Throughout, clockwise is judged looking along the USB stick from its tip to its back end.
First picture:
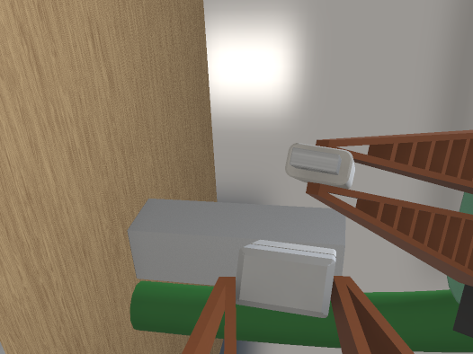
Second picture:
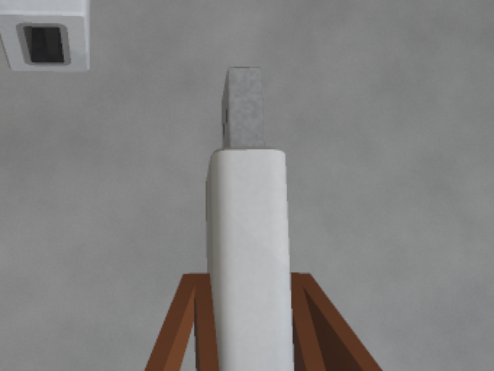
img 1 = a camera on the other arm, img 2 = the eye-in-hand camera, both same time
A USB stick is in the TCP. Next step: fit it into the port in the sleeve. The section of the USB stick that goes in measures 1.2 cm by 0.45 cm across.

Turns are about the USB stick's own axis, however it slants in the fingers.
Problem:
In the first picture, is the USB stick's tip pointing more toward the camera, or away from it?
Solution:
toward
